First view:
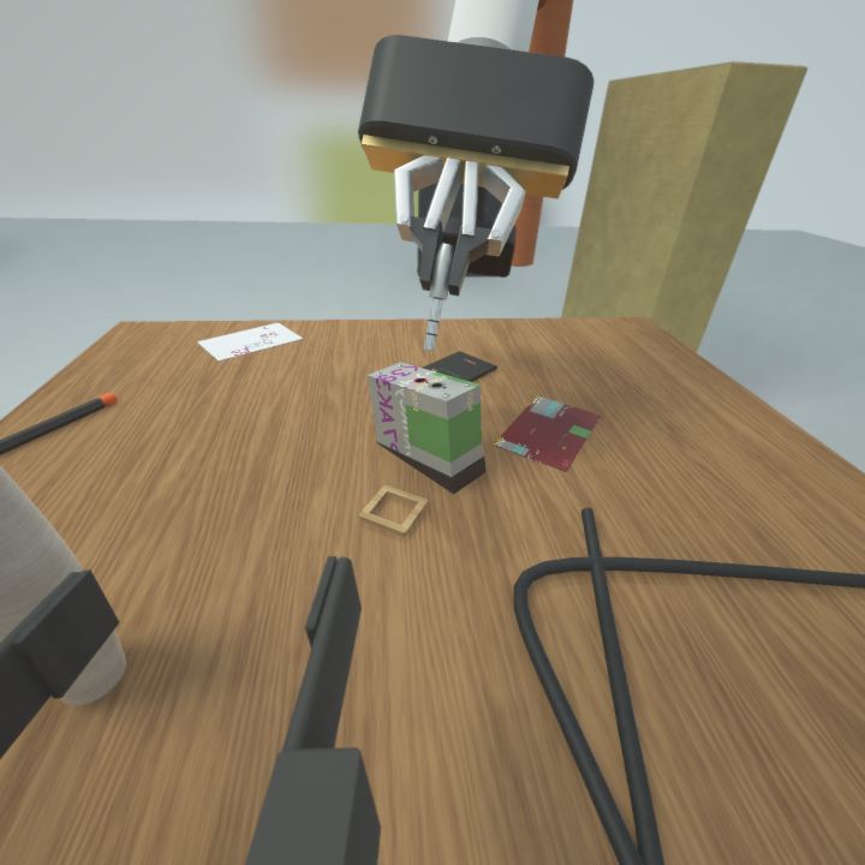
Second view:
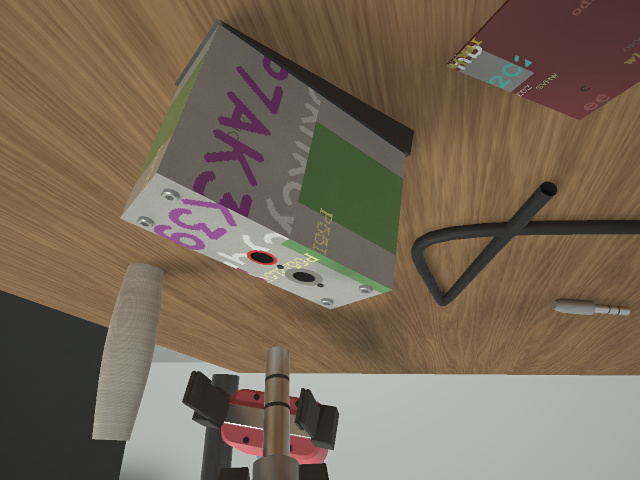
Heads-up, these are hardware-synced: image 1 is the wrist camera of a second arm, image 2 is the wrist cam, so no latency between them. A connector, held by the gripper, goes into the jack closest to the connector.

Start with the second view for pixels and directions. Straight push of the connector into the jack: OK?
No. Tilt the connector's back end 9.8° to the left and 19.1° further from the camera, pivoting on its tip. Shift the connector 3 mm to the right and 1 mm nearer to the camera. Then slide it straight in.
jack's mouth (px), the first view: (437, 385)
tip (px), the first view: (428, 350)
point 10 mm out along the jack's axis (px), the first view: (435, 369)
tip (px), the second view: (277, 350)
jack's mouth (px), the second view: (303, 277)
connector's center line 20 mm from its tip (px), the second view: (276, 421)
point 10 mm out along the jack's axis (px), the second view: (297, 308)
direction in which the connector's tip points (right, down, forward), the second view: [-0.05, -0.69, 0.72]
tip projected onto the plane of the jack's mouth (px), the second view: (293, 276)
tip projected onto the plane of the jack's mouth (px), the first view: (431, 386)
